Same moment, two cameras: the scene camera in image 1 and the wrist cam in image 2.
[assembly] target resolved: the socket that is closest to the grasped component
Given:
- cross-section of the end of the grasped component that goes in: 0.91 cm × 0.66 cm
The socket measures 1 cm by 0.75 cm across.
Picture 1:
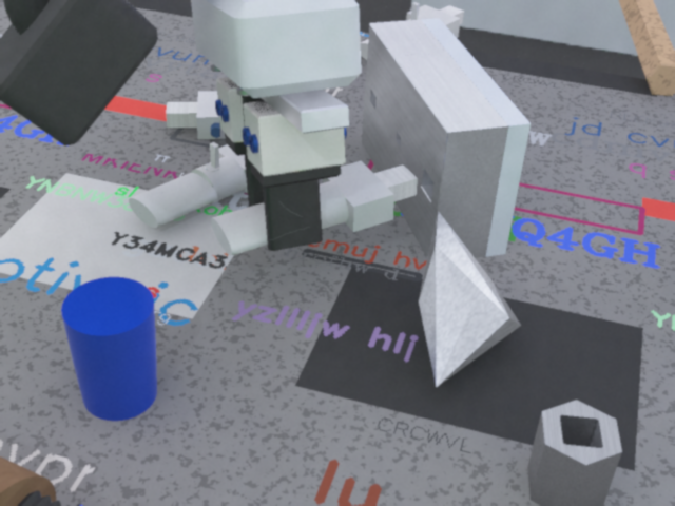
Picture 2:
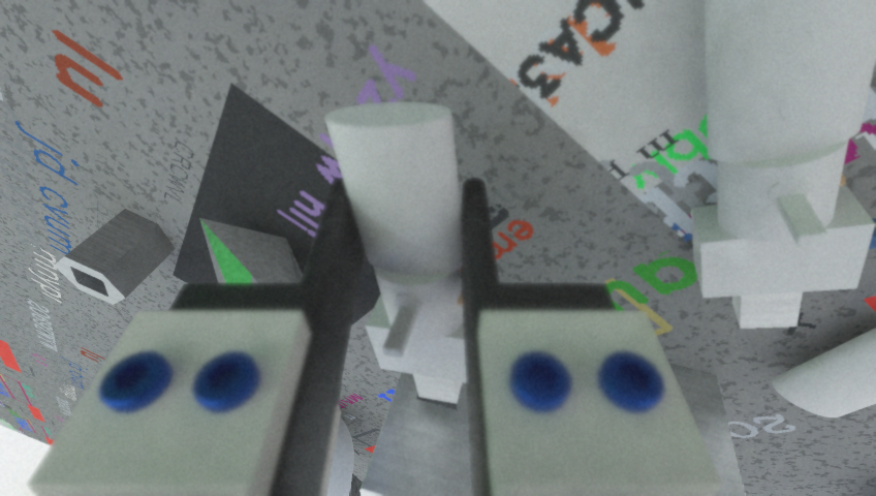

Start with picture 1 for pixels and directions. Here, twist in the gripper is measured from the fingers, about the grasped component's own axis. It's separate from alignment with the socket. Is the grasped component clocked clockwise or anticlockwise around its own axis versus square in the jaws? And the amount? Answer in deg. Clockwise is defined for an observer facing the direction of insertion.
15° clockwise

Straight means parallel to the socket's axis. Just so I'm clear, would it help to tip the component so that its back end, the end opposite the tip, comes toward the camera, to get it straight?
No

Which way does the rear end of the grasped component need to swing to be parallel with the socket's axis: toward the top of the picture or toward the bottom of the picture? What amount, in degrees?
9° up

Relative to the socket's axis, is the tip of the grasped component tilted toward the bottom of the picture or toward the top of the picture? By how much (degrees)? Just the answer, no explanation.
9° up

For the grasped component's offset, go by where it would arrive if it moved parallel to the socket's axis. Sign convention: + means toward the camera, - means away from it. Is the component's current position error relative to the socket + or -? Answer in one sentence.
The error is +.

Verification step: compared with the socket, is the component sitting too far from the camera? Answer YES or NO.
NO
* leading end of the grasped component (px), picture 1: (410, 179)
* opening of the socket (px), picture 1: (427, 184)
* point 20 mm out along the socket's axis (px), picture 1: (370, 191)
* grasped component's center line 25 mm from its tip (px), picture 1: (343, 199)
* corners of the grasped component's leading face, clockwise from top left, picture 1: (403, 165), (417, 178), (416, 194), (403, 181)
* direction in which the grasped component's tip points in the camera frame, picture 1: [0.89, -0.29, 0.35]
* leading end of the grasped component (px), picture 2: (441, 388)
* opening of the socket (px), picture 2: (440, 389)
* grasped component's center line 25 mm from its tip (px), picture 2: (427, 320)
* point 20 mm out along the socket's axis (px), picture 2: (446, 348)
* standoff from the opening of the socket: 6.1 mm
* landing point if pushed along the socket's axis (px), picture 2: (439, 399)
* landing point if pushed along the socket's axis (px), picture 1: (427, 177)

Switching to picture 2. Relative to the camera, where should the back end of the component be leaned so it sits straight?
Toward the camera
